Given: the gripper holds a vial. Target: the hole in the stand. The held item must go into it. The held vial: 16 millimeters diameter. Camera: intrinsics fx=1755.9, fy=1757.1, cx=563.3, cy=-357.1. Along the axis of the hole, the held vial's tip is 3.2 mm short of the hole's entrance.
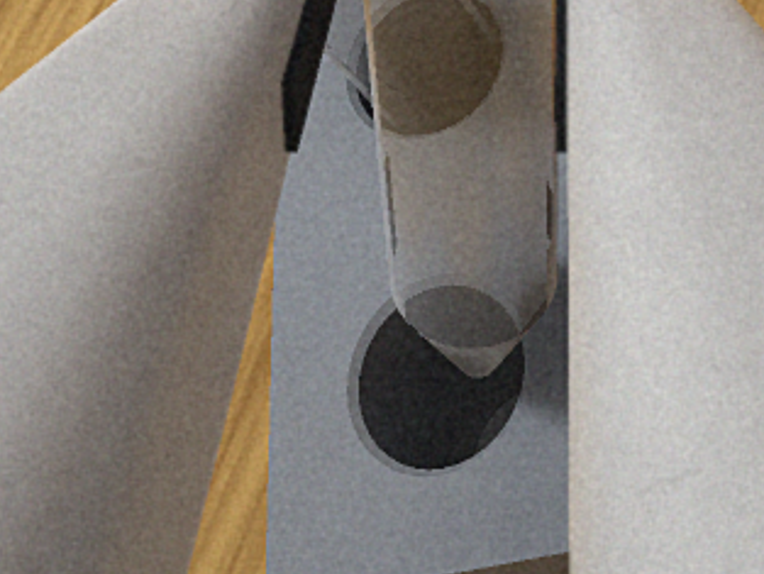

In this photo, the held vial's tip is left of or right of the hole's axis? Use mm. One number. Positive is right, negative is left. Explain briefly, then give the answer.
Tip at (478,359), hole at (437,371)
Gap along the axis ≈ 3.2 mm
Pushed straight in, it lands at (489,369)
Its miss has a component of 52.4 px right
Scale that way ≈ 9.27 px/mm
Offset = 52.4 / 9.27 = 5.7 mm
Answer: 5.7

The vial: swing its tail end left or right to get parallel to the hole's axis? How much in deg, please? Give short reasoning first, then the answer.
Tip at (478,359)
50 mm back along its center line: (461,13)
If it were straight, that would be at (258,156)
The difference has a component of 174.9 px right
At about 11.49 px/mm, that's 174.9 / 11.49 = 15.2 mm
Its tail end leans asin(15.2 / 50) = 18° that way, so its tip points left
Answer: 18 deg left

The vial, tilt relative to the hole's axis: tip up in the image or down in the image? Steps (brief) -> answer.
Tip at (478,359)
50 mm back along its center line: (461,13)
If it were straight, that would be at (258,156)
The difference has a component of 136.9 px up in the image
At about 11.42 px/mm, that's 136.9 / 11.42 = 12.0 mm
Its tail end leans asin(12.0 / 50) = 14° that way, so its tip points down in the image
Answer: down
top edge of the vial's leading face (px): (479,341)
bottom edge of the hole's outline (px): (433,466)
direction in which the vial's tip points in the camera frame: [0.00, 0.81, 0.58]
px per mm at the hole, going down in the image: 10.1
